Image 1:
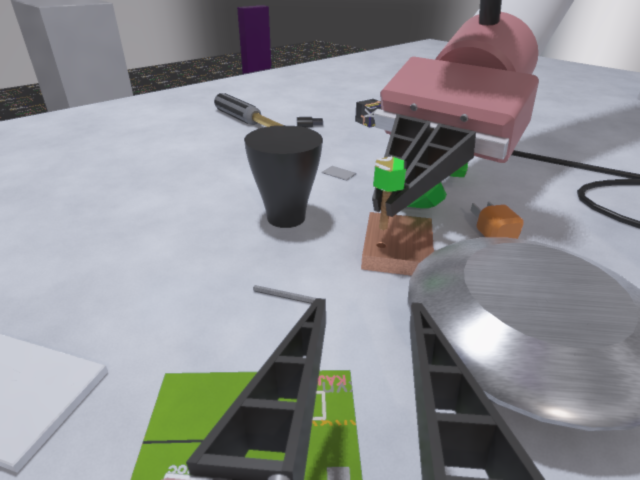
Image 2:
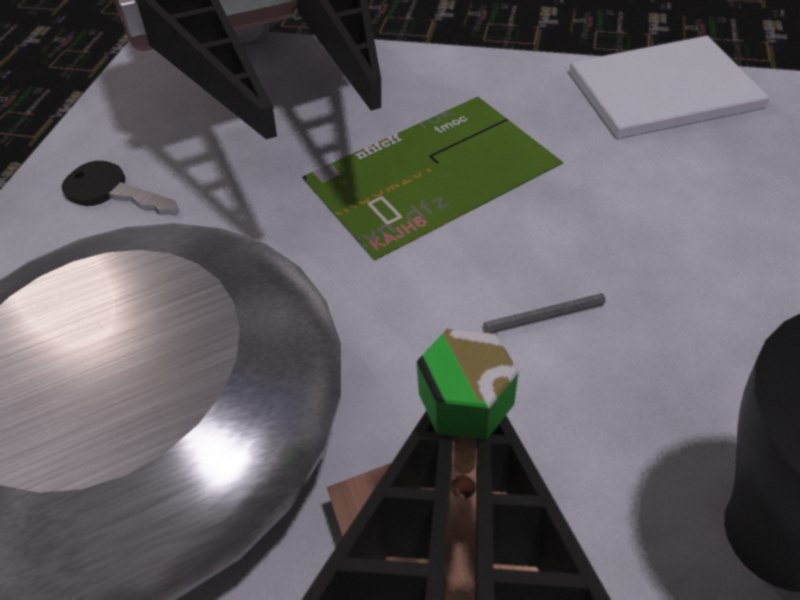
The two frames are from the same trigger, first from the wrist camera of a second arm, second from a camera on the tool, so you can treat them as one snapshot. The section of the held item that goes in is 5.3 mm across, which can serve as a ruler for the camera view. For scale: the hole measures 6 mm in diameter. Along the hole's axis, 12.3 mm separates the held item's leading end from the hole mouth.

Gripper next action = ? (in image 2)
It's lined up and straight, so guide it straight in.
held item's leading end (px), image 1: x=383, y=228
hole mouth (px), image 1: x=381, y=245
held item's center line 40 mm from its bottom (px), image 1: x=390, y=168
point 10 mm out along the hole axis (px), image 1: x=382, y=231
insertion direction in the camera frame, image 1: [-0.02, 0.83, 0.56]
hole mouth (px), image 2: x=463, y=486
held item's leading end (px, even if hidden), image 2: x=464, y=465
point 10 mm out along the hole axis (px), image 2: x=463, y=469
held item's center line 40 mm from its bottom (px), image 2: x=466, y=374
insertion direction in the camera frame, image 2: [0.06, 0.63, 0.77]
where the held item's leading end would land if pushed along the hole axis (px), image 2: x=463, y=486
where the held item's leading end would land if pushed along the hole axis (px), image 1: x=381, y=245
